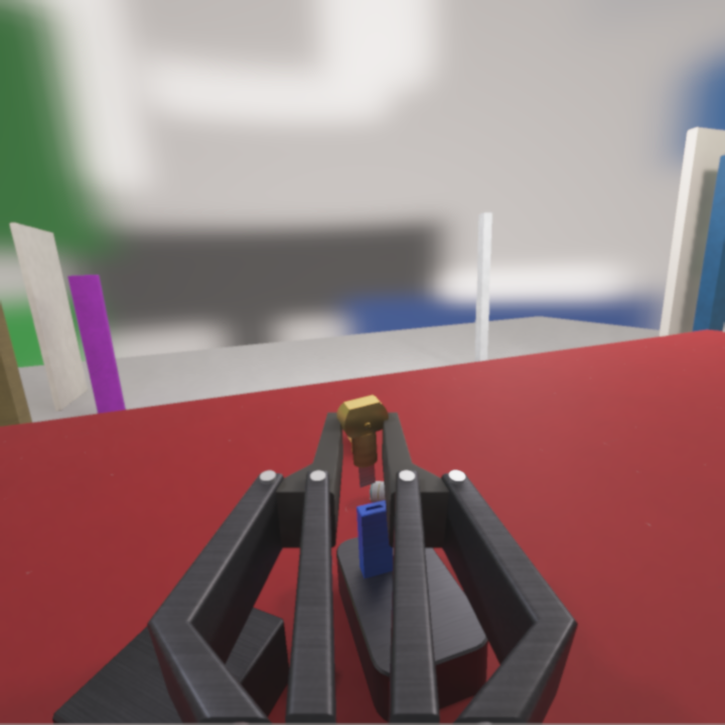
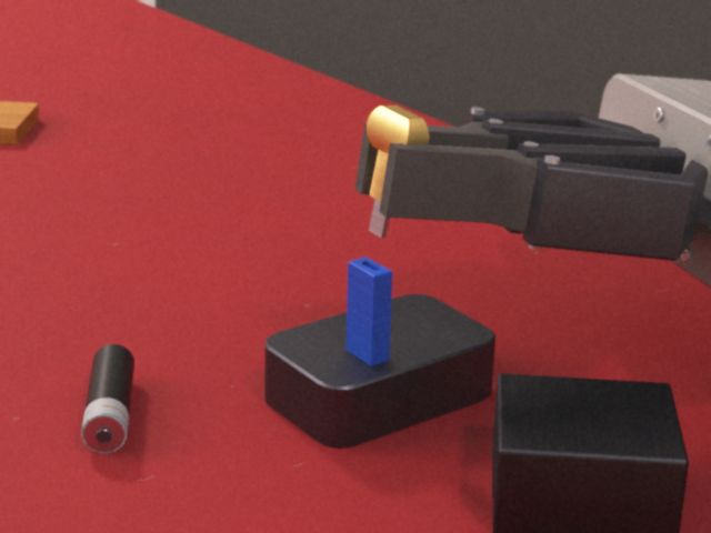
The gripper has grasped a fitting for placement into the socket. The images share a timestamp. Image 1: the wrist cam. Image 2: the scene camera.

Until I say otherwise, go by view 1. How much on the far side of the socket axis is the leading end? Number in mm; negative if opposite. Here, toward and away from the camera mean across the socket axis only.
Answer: -1
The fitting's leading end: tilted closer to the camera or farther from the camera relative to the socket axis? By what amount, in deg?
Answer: farther, 10°
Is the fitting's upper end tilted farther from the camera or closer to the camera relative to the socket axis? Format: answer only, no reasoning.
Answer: closer
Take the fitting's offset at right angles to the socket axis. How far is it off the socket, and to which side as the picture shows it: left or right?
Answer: 2 mm to the left
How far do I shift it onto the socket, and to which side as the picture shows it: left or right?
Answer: 2 mm to the right
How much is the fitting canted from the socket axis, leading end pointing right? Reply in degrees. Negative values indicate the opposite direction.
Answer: +1
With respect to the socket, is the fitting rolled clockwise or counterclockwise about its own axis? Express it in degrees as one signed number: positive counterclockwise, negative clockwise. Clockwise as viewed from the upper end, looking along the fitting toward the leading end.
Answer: +5
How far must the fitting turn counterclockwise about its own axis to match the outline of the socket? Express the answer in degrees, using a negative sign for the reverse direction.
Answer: -5
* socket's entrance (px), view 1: [373, 507]
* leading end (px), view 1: [367, 484]
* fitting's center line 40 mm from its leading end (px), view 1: [361, 403]
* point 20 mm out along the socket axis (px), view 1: [372, 466]
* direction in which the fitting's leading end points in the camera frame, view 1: [0.06, 0.92, 0.39]
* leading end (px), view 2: [376, 234]
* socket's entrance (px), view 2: [370, 266]
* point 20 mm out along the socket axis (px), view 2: [372, 208]
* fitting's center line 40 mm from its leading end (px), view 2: [401, 114]
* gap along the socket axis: 12 mm
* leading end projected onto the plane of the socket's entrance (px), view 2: [375, 268]
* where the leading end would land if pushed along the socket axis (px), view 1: [368, 508]
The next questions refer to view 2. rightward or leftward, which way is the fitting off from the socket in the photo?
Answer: rightward
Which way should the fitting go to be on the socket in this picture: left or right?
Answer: left
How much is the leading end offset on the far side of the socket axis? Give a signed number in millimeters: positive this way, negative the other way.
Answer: -2
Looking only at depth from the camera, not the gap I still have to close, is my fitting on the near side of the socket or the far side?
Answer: It's on the near side.
